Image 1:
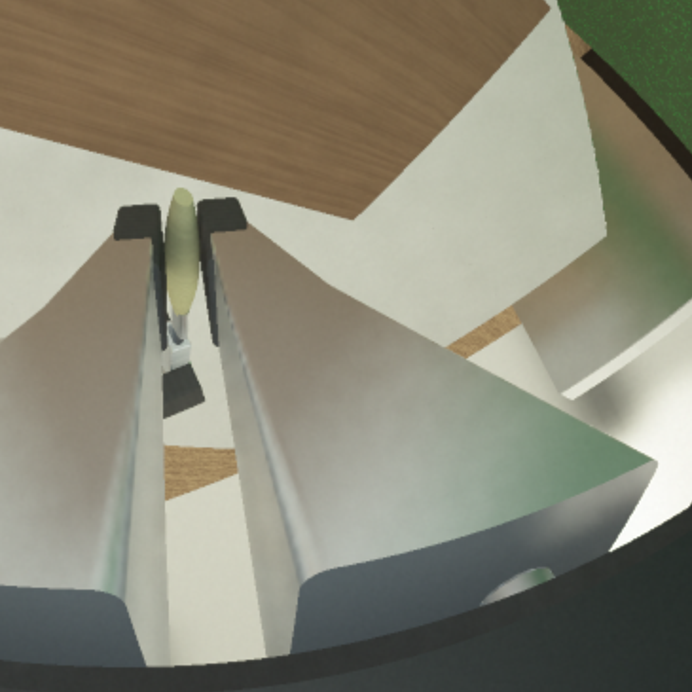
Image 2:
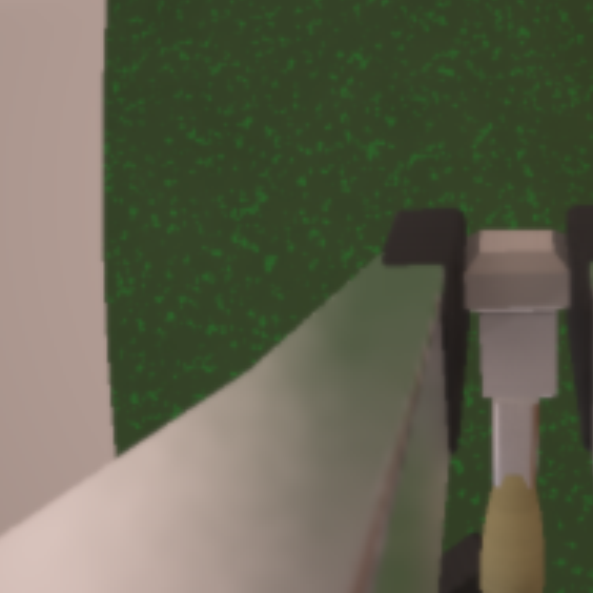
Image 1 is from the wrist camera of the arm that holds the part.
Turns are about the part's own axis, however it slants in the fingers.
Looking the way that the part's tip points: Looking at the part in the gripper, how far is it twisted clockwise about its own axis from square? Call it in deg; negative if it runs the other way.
-23.3
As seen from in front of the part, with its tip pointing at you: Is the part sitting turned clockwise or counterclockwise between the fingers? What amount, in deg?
Clockwise, 23.3 degrees
